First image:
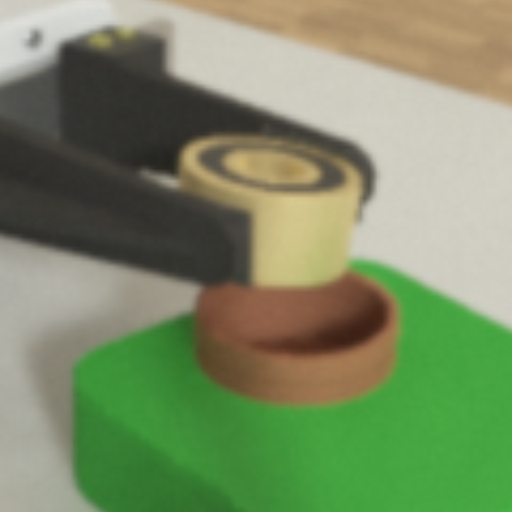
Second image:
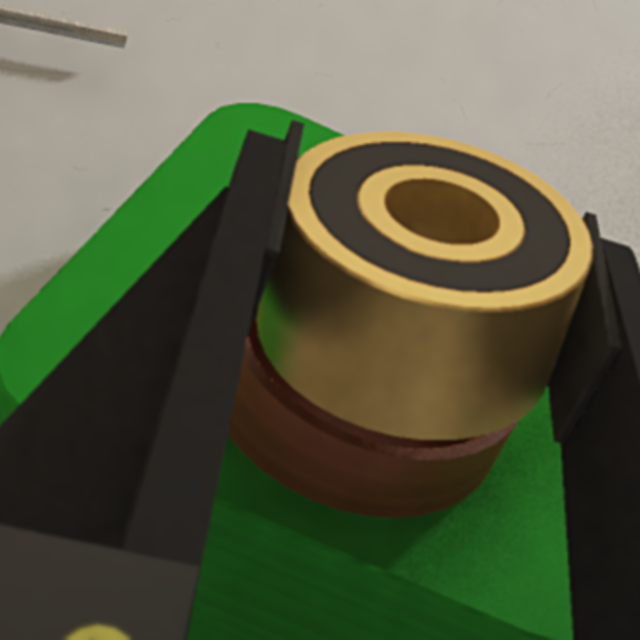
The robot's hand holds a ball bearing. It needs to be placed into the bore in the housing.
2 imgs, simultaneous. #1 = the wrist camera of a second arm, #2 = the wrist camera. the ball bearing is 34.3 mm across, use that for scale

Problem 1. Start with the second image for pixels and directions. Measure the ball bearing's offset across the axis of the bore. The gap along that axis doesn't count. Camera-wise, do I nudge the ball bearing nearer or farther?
farther
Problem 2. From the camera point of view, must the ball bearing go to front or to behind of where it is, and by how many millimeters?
To behind, 9 mm
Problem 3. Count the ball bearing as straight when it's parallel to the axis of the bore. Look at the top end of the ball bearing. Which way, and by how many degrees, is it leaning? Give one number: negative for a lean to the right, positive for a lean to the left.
+8°
